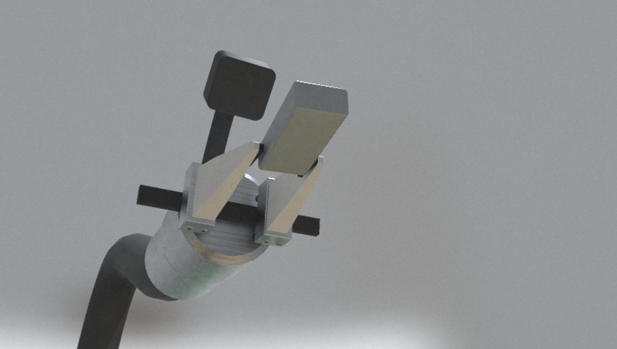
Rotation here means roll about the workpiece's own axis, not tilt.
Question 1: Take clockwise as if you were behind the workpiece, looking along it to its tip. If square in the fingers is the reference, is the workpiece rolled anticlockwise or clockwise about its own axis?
clockwise
